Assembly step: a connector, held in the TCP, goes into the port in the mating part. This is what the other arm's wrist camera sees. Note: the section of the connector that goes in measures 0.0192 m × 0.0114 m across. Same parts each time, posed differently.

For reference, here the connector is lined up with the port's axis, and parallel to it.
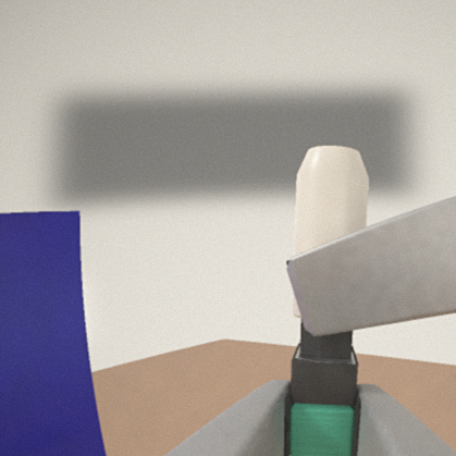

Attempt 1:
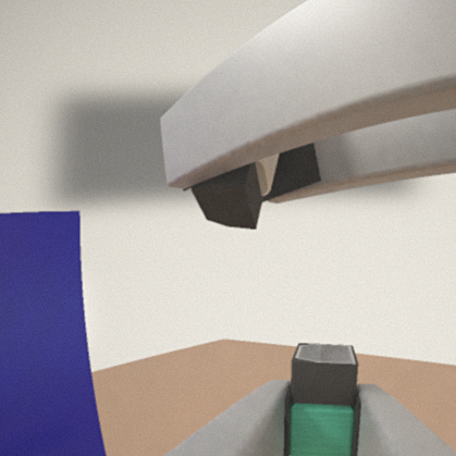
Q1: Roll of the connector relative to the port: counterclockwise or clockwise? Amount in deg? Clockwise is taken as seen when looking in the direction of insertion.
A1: 1 deg counterclockwise

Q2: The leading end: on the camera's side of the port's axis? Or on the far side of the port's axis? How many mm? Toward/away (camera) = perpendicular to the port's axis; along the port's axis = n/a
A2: 8.5 mm to the camera's side

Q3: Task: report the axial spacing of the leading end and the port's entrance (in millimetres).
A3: 32.3
